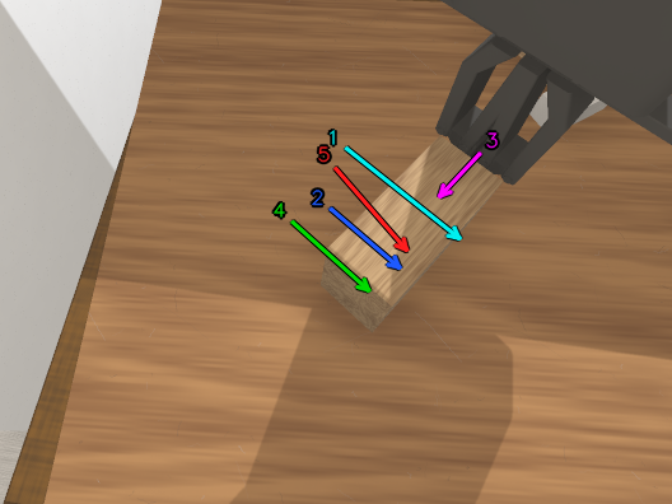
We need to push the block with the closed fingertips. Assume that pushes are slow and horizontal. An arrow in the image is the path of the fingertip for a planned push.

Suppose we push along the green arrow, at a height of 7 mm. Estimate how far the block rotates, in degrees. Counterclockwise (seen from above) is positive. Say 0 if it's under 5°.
49
